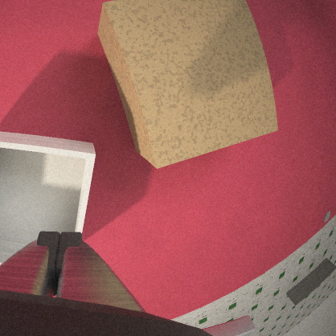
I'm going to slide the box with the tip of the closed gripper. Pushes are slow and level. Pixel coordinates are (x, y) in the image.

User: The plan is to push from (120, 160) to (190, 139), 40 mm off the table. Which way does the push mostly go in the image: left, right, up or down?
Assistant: right

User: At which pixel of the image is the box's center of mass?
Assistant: (192, 72)

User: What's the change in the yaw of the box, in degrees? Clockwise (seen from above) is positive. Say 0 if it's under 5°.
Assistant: -28
